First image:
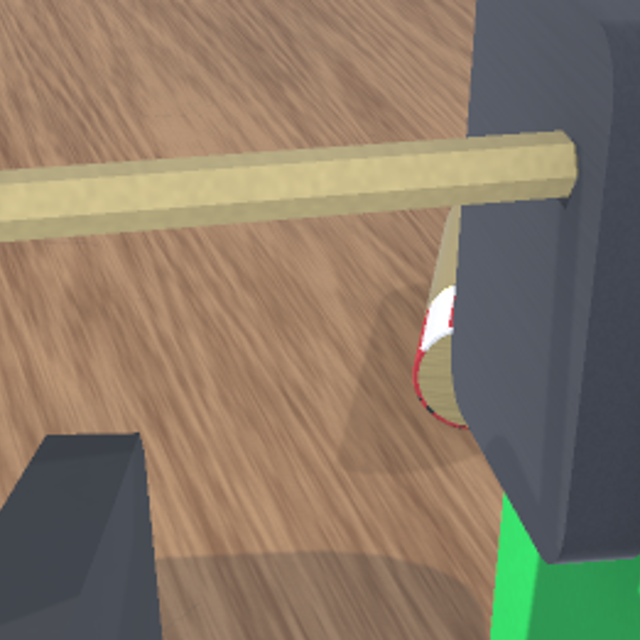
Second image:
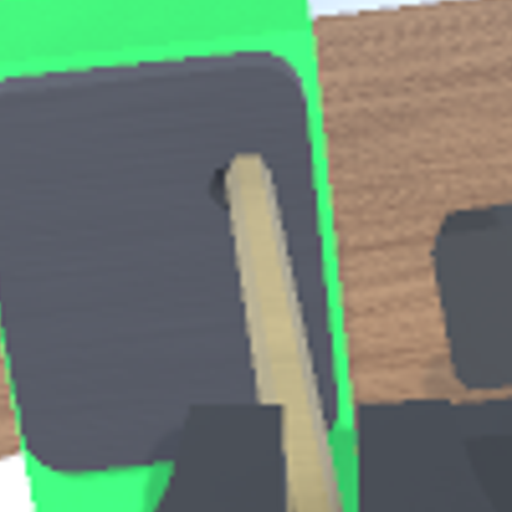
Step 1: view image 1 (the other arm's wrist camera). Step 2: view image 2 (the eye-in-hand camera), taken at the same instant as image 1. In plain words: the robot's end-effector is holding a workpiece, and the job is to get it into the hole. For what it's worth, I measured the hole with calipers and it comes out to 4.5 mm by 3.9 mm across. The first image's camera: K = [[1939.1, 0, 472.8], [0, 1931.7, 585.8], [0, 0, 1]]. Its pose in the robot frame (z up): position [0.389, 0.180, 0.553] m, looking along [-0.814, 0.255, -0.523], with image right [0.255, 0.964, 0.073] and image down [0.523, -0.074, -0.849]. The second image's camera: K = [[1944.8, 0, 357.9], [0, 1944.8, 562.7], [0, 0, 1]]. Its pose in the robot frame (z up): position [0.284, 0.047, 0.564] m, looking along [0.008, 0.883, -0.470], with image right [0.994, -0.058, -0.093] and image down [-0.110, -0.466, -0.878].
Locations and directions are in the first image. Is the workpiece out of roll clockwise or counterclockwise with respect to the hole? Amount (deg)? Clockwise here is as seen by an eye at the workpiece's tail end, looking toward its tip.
clockwise, 3°
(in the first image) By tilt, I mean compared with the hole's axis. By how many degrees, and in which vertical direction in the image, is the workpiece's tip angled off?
3° up
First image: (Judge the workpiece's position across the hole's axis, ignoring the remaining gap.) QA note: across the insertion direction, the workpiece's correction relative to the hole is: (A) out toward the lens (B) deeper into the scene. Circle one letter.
B
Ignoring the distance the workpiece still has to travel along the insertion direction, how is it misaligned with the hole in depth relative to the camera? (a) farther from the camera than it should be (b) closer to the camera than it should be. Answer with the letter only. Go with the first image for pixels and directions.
b
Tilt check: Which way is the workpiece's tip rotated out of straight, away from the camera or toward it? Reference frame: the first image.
The tip is rotated 2° away from the camera.
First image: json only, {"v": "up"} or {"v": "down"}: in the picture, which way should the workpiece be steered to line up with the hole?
{"v": "down"}
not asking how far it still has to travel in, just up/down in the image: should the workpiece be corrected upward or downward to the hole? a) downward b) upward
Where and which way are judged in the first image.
a
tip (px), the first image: [569, 163]
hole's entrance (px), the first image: [563, 173]
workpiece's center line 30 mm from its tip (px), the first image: [81, 200]
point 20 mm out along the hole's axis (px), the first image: [248, 180]
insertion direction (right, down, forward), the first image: [0.96, -0.07, 0.25]
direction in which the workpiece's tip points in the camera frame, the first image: [0.95, -0.13, 0.27]
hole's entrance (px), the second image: [232, 188]
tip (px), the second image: [247, 173]
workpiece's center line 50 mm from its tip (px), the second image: [291, 411]
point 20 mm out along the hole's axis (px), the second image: [232, 261]
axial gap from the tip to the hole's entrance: 0.2 mm
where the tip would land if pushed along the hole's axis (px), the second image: [247, 172]
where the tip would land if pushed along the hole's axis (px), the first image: [572, 163]
